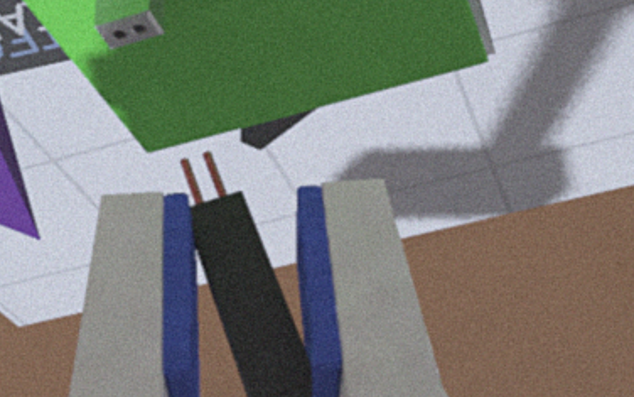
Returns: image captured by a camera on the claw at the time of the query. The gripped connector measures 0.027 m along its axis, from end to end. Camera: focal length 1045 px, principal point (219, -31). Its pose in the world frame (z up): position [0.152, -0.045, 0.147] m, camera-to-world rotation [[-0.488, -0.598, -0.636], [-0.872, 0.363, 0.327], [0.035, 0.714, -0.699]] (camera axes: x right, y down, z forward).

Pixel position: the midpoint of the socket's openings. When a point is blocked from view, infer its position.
(129, 32)

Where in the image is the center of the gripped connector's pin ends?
(195, 157)

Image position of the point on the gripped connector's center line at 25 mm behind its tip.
(277, 375)

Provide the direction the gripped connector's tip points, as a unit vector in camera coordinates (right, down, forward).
[-0.31, -0.67, 0.67]

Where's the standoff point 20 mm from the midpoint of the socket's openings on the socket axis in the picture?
(124, 180)

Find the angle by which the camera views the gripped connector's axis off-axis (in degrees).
57°

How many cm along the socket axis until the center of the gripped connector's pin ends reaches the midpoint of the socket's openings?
1.6 cm

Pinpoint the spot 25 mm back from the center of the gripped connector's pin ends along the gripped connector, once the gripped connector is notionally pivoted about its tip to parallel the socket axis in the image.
(200, 389)

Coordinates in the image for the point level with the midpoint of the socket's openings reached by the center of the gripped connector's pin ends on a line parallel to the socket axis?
(193, 44)

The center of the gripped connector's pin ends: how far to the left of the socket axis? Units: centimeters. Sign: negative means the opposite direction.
-0.7

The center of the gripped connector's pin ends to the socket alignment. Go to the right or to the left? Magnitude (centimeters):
Left, 0.7 cm

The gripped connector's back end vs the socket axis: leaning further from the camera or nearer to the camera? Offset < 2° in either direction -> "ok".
ok

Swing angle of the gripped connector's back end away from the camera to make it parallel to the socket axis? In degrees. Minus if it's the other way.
+1

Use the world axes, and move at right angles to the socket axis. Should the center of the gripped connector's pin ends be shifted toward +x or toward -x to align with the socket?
+x

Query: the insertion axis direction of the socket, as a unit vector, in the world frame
[0.00, 0.00, -1.00]

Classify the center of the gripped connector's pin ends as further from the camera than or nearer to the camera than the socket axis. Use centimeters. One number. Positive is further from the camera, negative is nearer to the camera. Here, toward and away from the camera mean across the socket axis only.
+0.2

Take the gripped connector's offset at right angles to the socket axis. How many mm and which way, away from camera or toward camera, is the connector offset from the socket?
2 mm away from the camera.

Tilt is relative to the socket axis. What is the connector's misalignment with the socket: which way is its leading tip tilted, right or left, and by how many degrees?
Left, 16 degrees

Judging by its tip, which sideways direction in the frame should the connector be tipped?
Right

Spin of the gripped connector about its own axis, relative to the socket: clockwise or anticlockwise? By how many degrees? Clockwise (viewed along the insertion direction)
Clockwise, 19°

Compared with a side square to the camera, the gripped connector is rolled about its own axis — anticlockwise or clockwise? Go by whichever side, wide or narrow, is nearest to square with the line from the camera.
Clockwise

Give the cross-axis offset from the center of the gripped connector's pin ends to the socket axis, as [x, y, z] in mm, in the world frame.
[5.7, 5.2, 0.0]

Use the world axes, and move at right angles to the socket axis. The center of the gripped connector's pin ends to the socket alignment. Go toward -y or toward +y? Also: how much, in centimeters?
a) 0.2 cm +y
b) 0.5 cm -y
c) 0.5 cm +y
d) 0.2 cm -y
c
